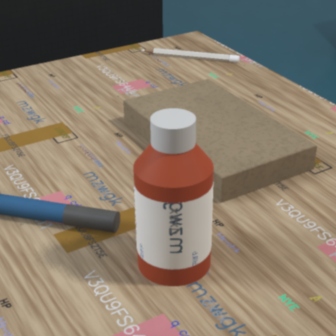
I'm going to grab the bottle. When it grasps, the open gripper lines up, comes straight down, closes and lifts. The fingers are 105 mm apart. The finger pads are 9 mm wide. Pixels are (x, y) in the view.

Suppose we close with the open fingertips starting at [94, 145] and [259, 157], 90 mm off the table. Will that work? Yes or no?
Yes
